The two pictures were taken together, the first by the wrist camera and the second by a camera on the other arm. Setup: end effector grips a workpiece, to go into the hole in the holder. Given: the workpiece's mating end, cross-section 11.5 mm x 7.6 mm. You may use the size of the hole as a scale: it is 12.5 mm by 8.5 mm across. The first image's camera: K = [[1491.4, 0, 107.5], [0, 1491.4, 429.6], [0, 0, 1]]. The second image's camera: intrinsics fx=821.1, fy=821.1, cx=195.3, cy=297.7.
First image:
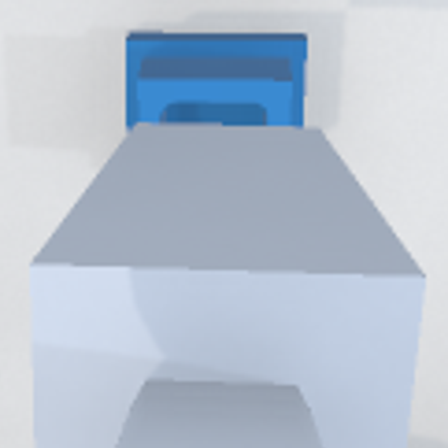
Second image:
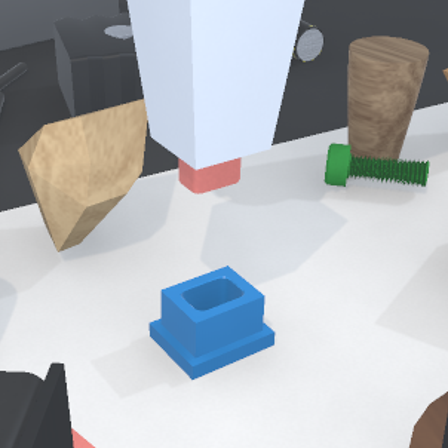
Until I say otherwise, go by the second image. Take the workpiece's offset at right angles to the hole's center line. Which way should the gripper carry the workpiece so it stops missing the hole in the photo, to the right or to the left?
It should carry it to the right.

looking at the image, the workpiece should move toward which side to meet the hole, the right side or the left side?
the right side

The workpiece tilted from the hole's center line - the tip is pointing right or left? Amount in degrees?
0 degrees

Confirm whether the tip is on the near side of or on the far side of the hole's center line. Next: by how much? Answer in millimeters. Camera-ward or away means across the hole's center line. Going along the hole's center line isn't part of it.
4.3 mm to the far side

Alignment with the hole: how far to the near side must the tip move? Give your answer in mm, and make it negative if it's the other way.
4.3

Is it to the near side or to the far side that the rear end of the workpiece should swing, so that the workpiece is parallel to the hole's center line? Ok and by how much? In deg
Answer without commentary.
0 degrees

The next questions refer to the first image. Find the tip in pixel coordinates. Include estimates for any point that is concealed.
[224, 178]

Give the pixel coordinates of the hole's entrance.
[213, 138]

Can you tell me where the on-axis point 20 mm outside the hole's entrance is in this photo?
[210, 198]

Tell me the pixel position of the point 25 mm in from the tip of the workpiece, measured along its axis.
[222, 275]

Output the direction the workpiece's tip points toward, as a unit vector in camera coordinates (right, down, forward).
[0.08, -0.49, 0.87]

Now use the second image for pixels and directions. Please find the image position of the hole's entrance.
[212, 293]

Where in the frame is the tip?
[209, 181]

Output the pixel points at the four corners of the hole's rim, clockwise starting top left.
[178, 292], [224, 275], [247, 293], [199, 312]

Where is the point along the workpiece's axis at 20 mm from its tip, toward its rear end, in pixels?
[211, 87]

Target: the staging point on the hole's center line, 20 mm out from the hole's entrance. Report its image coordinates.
[214, 213]

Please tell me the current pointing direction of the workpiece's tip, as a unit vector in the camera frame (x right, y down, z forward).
[-0.01, 0.81, 0.58]

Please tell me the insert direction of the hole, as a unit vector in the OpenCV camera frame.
[-0.01, 0.81, 0.59]

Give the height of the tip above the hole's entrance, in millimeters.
25.1

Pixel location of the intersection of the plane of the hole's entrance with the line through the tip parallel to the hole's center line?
[207, 281]

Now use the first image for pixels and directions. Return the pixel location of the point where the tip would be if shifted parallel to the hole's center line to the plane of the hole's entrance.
[226, 103]
